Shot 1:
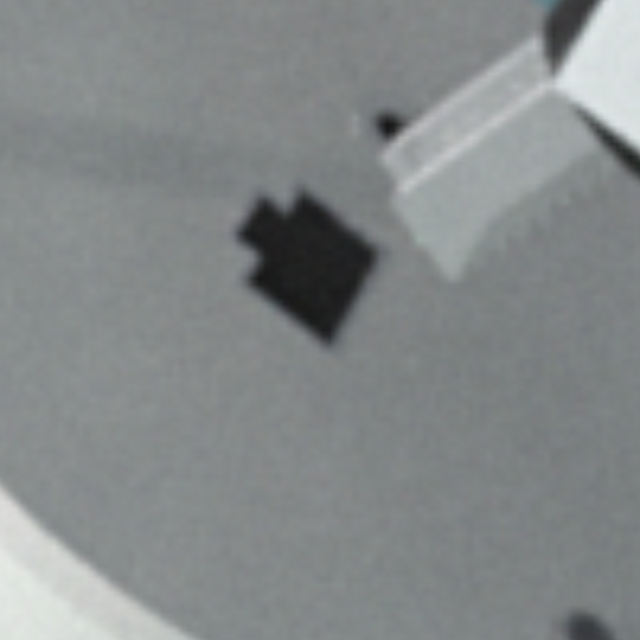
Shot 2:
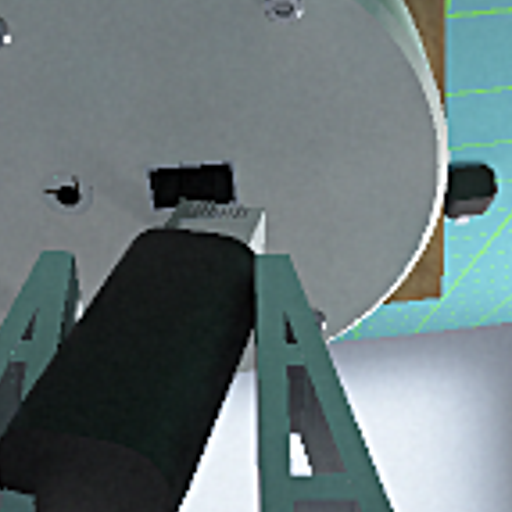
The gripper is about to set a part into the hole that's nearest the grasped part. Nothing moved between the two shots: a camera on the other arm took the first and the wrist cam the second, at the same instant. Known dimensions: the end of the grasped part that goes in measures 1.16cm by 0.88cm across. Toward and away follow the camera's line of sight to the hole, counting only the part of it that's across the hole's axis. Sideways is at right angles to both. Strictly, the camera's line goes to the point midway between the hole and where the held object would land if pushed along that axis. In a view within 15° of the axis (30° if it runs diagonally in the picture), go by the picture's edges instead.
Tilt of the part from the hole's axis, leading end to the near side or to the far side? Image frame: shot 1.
near side

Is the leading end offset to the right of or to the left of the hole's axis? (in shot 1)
right

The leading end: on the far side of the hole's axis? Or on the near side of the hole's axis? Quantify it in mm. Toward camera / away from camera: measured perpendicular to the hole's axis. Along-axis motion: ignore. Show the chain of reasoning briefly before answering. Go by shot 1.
Shot 1: leading end at x=437, y=214, hole at x=315, y=267
Shot 2: leading end at x=223, y=224, hole at x=192, y=186
Let g be the gap along the axis, d the offset away from shot 1's camera, and s the offset to the right in shot 1
s ≈ 3.7 mm
In shot 1 it looks 8.1 mm out along the axis: 0.79 g + 0.62 d - 0.01 s = 8.1
In shot 2 it looks 4.5 mm across the axis (right is positive): -1.0 d - 0.03 s = 4.5
Solving: g = 13.9 mm, d = -4.6 mm
Answer: 4.6 mm to the near side

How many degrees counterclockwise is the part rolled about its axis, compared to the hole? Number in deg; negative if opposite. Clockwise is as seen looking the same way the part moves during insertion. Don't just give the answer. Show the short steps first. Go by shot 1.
Across its leading end, its midline runs from x=396, y=162 to x=478, y=264
Matched to the hole, that would run from x=395, y=165 to x=479, y=262
So it's rolled about 6° clockwise
Answer: -6

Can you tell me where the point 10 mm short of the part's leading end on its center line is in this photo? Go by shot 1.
x=552, y=132

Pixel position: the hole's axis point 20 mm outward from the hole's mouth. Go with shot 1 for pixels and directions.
x=474, y=92

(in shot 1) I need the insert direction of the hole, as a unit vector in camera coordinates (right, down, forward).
[-0.60, 0.59, 0.55]

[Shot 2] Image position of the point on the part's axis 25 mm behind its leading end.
x=174, y=317

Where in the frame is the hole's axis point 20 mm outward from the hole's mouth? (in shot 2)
x=188, y=273

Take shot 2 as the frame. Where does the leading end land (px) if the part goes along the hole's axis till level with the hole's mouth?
x=223, y=166

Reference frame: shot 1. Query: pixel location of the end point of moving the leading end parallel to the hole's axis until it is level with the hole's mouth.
x=327, y=332
